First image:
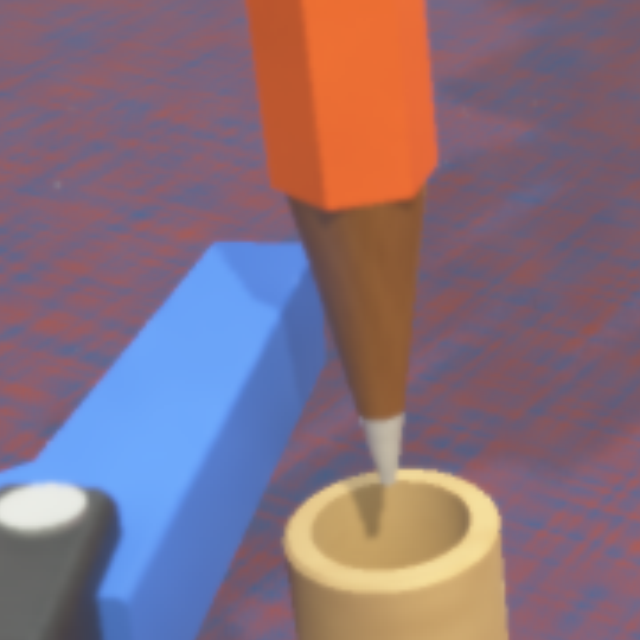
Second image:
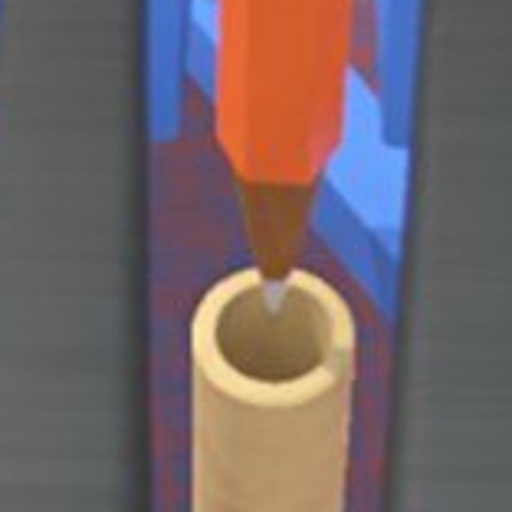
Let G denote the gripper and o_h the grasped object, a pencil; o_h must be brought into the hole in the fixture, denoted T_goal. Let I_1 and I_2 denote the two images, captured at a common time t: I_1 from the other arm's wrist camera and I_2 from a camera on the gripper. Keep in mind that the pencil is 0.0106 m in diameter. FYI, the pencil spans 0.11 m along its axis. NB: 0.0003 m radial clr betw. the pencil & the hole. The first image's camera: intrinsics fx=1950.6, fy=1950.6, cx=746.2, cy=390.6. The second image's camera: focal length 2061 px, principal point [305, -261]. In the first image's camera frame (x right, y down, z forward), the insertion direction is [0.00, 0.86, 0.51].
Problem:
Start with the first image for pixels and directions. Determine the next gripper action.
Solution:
It's lined up and straight, so slide it straight in.
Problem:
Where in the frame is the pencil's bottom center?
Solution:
[388, 480]
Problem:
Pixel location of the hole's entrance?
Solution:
[391, 524]
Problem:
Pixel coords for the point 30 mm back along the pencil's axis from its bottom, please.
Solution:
[343, 67]
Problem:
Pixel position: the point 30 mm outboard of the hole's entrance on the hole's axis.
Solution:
[348, 123]
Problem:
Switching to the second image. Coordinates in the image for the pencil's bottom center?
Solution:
[273, 307]
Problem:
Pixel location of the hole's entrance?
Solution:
[274, 331]
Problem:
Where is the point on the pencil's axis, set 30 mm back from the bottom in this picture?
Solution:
[281, 81]
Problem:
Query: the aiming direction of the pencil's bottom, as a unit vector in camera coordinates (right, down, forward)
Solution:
[-0.03, 0.78, 0.62]
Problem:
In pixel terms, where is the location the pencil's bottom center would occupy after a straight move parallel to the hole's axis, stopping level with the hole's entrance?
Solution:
[272, 332]
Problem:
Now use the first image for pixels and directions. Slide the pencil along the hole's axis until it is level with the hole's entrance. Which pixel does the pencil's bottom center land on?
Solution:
[393, 524]
